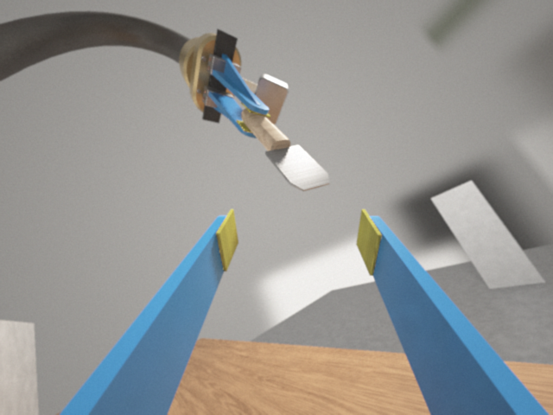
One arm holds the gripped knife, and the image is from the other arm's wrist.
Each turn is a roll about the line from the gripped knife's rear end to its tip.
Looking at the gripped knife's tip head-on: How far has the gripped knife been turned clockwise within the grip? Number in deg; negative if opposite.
-19
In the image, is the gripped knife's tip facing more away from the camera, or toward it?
Toward
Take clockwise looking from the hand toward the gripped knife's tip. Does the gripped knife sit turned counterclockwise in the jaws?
No
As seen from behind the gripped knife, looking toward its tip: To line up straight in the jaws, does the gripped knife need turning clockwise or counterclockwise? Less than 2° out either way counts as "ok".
Counterclockwise
